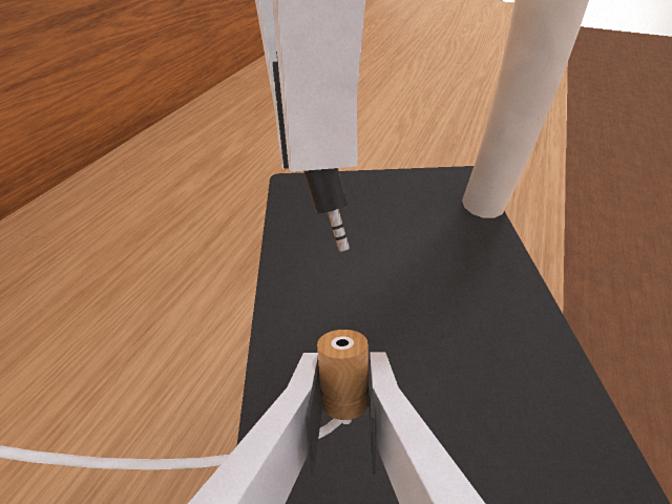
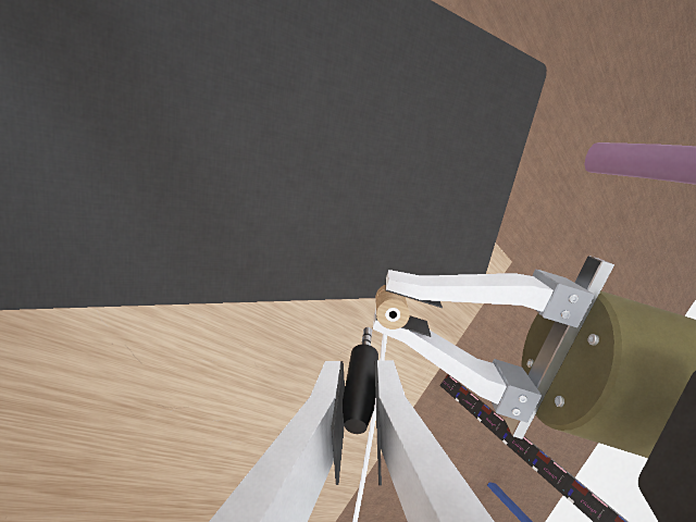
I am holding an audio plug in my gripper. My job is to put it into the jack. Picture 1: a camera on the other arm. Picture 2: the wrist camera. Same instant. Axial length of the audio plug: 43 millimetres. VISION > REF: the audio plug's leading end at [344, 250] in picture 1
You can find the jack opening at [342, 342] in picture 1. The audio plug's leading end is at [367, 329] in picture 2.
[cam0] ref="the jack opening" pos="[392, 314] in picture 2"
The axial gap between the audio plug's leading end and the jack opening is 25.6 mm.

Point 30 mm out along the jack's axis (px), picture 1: [337, 249]
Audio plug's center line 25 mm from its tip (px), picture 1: [321, 172]
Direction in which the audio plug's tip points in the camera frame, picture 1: [0.28, 0.92, 0.28]
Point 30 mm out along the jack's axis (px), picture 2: [398, 346]
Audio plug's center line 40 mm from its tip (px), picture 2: [356, 417]
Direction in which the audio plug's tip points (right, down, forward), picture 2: [0.13, -0.47, 0.87]
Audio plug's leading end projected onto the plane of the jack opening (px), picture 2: [368, 304]
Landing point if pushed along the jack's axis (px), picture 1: [347, 322]
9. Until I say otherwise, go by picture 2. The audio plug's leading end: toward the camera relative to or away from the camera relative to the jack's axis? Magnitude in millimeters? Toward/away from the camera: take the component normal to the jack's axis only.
Toward, 5.8 mm
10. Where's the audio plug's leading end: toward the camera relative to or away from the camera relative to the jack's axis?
Toward
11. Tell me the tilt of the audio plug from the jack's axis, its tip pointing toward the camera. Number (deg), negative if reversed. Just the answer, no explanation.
12
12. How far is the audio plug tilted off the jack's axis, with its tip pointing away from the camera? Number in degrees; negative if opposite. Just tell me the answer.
-12
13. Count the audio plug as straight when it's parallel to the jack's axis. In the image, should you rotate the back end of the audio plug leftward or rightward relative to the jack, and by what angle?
Rightward, 5°
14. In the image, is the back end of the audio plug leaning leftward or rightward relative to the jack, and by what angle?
Leftward, 5°
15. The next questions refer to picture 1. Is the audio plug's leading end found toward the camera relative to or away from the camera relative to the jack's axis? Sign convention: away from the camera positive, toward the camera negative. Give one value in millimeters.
12.4
